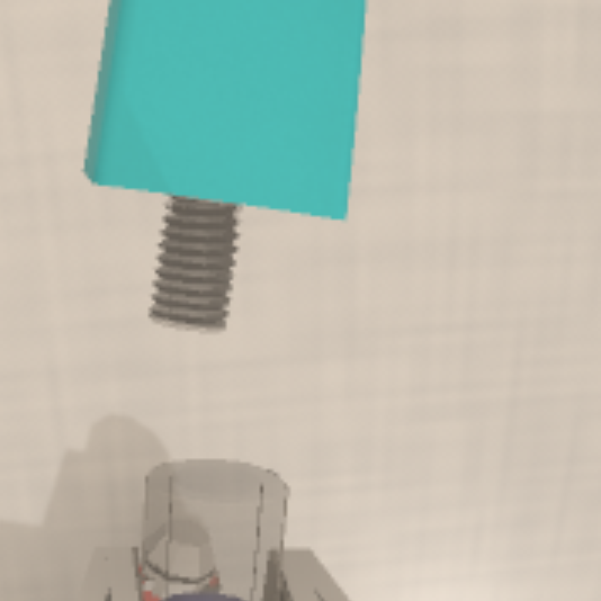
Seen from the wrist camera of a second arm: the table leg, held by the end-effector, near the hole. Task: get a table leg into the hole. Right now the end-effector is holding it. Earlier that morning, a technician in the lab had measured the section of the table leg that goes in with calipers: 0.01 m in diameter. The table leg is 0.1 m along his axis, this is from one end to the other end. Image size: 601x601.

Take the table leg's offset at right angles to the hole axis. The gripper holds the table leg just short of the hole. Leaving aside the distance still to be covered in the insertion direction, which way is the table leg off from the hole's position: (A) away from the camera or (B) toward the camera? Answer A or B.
A
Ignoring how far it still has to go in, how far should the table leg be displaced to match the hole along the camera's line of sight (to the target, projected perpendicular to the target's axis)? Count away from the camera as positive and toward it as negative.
-10.5 mm
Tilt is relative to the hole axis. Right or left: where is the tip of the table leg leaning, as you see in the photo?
left
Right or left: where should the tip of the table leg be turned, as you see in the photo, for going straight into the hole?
right
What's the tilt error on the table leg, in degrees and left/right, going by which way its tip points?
6° left
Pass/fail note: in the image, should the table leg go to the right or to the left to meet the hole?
To the right
